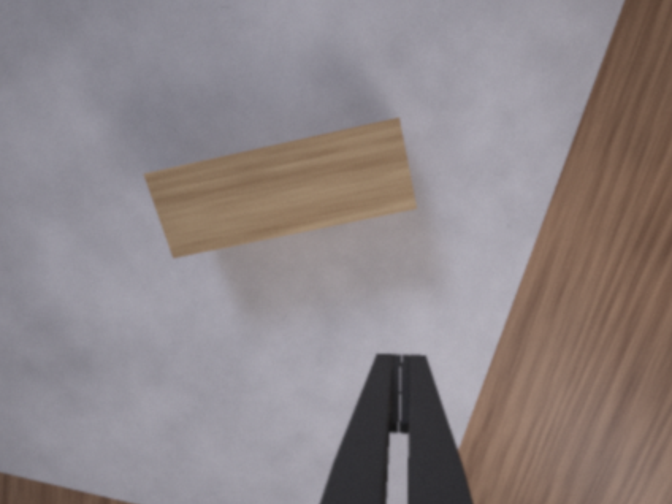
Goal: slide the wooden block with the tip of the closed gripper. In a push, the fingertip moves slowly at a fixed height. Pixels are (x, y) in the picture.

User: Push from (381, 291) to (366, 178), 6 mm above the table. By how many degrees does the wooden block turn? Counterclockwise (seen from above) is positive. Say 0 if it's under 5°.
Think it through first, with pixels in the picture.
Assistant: In the picture, it goes mostly up.
The center of mass is at (291, 190). Projected to the push's height, it's at (297, 189).
The push's line passes right of the center of mass.
Pushing up, right of the center of mass, turns it counterclockwise.
Answer: 17
